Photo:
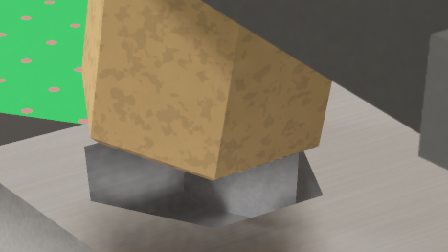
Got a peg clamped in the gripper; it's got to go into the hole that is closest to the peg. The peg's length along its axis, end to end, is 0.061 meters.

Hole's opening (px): [199, 170]
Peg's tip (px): [196, 113]
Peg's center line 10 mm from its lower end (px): [204, 54]
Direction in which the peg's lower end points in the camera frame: [-0.09, 0.81, 0.59]
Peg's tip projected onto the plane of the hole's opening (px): [194, 171]
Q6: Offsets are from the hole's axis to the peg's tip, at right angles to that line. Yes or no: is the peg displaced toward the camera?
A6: Yes
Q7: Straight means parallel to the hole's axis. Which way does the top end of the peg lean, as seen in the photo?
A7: Right
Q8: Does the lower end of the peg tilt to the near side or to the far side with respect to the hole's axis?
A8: Far side
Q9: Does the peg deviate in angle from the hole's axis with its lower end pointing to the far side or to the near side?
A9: Far side
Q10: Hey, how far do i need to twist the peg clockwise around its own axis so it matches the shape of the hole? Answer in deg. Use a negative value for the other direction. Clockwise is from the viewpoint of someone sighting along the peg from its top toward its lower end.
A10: +1
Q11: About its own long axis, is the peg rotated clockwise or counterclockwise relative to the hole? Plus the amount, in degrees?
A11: Counterclockwise, 1°
